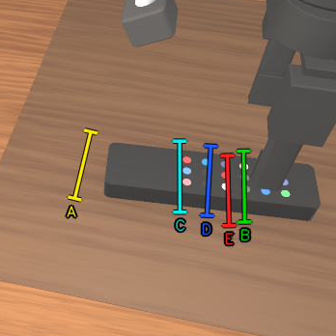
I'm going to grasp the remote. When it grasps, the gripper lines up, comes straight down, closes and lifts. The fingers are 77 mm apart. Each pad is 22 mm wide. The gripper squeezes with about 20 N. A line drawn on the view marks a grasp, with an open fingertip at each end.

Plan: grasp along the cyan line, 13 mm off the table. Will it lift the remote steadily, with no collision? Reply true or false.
true
